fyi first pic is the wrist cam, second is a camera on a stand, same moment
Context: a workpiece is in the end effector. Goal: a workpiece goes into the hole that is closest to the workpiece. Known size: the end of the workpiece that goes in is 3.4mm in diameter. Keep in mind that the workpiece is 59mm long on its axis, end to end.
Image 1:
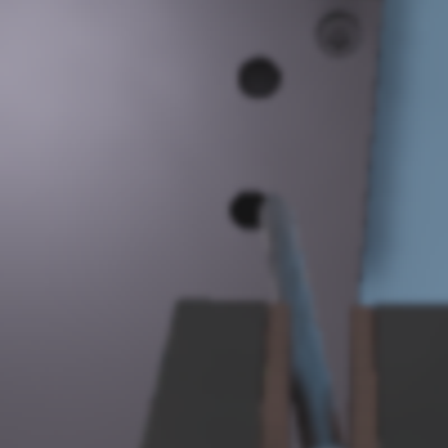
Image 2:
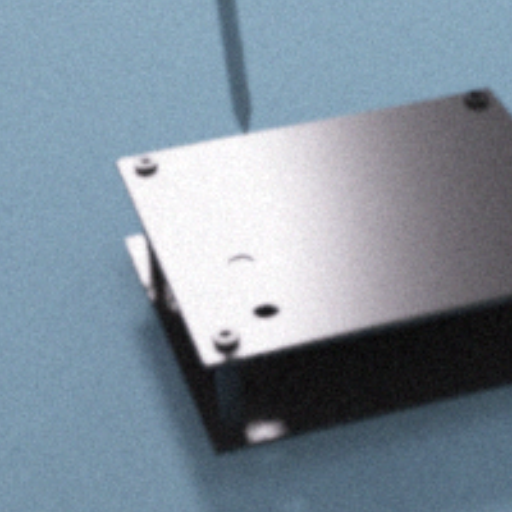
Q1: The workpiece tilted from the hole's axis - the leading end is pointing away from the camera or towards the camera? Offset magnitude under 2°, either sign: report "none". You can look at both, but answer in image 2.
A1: none

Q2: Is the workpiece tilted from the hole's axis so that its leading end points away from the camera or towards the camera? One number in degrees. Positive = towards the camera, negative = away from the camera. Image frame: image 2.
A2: -1.0

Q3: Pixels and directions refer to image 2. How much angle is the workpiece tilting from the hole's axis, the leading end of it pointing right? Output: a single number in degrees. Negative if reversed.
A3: 3.1

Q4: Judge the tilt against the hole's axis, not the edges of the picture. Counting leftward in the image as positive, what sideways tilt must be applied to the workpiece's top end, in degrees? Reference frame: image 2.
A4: -3.1°
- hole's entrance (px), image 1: [259, 78]
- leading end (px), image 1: [272, 194]
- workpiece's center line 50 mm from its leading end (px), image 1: [319, 434]
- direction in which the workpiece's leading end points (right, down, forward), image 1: [-0.10, -0.23, 0.97]
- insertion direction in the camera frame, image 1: [-0.04, -0.23, 0.97]
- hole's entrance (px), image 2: [266, 311]
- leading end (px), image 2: [246, 136]
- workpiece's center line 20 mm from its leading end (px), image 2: [230, 35]
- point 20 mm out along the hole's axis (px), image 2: [258, 222]
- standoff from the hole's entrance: 38.3 mm
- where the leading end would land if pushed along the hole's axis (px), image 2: [261, 312]
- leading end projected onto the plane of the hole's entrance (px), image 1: [266, 78]
